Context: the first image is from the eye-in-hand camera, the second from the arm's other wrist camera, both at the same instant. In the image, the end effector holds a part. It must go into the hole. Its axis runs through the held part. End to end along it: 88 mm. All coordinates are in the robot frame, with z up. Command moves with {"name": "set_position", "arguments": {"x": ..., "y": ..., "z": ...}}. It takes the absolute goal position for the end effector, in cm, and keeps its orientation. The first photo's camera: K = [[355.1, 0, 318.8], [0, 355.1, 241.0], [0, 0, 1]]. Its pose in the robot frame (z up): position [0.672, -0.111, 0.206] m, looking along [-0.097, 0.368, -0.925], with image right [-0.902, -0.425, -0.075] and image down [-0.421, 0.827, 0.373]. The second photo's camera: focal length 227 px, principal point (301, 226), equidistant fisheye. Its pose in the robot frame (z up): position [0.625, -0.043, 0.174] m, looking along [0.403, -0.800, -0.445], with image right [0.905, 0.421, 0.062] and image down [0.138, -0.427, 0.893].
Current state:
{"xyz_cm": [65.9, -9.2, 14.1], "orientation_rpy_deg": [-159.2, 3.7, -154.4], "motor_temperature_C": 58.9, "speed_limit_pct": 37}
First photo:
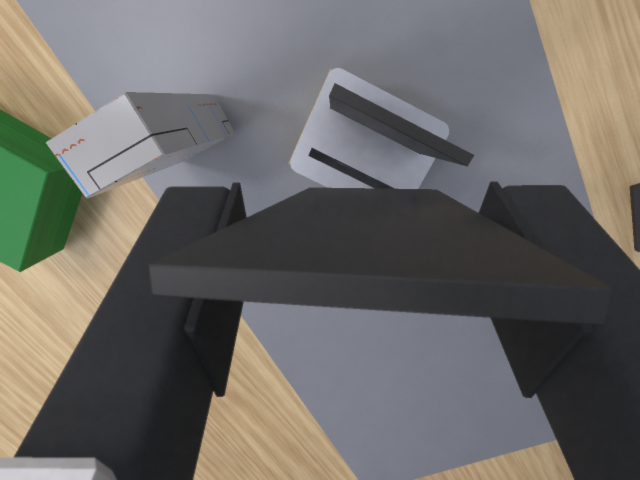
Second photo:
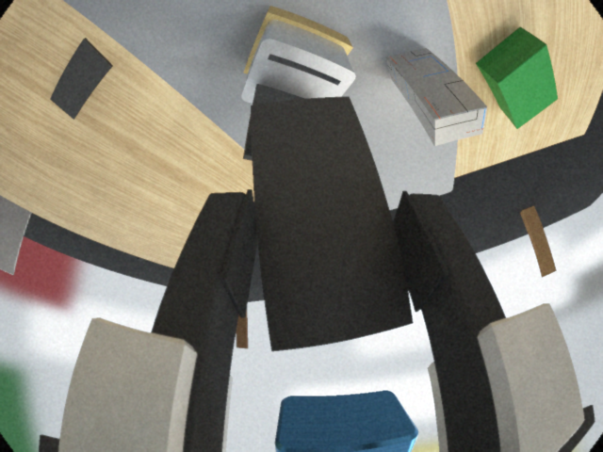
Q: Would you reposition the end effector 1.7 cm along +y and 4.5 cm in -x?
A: {"name": "set_position", "arguments": {"x": 61.4, "y": -7.5, "z": 14.1}}
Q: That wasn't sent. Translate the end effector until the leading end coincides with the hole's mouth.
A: {"name": "set_position", "arguments": {"x": 66.3, "y": -9.0, "z": 10.8}}
